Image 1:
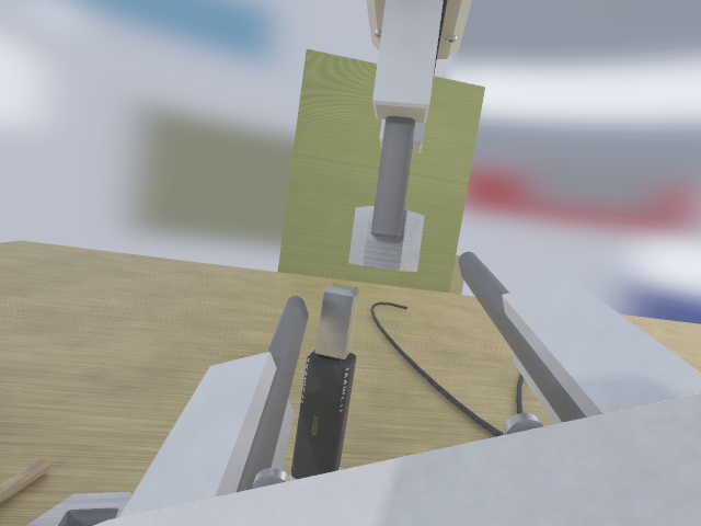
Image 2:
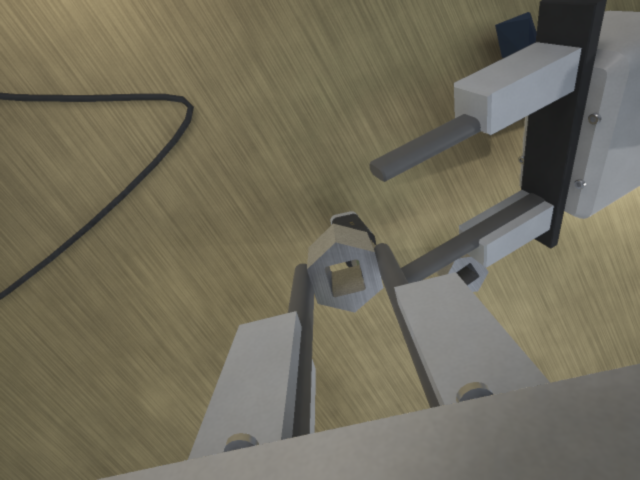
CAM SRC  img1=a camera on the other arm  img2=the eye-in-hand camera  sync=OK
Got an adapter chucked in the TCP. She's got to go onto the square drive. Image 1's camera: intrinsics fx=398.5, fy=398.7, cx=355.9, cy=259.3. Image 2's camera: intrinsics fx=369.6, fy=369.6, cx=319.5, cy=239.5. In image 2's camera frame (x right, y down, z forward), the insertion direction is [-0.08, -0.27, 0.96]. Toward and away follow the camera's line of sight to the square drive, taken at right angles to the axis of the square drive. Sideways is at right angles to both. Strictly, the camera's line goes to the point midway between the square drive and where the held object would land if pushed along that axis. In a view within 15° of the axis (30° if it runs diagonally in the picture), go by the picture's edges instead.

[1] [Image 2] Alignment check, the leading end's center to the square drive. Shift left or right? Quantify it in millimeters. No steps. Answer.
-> right, 9.0 mm

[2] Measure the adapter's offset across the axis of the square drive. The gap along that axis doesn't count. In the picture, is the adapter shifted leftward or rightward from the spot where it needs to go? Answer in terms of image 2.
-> It's shifted leftward.

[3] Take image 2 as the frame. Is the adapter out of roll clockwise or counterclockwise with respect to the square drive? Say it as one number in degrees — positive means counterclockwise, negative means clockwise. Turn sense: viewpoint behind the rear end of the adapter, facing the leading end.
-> 4

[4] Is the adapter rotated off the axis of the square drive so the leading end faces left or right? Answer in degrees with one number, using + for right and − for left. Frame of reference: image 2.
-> 5

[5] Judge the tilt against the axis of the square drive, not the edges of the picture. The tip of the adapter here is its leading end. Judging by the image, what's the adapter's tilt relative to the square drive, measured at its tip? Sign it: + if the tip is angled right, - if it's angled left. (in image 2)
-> 5°

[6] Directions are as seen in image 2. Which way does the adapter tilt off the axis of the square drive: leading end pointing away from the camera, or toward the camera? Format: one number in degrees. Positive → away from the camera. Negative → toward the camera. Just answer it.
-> -1

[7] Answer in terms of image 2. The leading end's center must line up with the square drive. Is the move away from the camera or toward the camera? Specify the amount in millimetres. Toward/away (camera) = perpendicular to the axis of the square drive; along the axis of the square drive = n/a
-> away, 16.5 mm

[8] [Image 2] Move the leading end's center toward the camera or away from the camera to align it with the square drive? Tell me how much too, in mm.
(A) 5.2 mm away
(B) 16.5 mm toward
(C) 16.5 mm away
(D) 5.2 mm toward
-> C
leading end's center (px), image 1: [382, 268]
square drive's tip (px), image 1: [342, 286]
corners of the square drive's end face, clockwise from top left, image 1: [327, 286], [333, 282], [357, 287], [352, 291]
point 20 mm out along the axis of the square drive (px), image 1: [349, 238]
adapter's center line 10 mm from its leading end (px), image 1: [385, 245]
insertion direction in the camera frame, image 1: [-0.15, 0.98, 0.11]
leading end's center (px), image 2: [341, 255]
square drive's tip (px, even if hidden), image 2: [372, 269]
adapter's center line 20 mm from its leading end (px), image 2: [344, 273]
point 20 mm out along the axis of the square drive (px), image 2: [382, 286]
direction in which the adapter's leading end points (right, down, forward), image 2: [0.00, -0.32, 0.95]
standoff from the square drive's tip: 8.7 mm
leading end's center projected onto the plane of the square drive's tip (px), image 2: [339, 249]
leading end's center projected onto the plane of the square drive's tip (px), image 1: [379, 287]

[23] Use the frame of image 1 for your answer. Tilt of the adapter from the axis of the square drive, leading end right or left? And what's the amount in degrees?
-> right, 1°
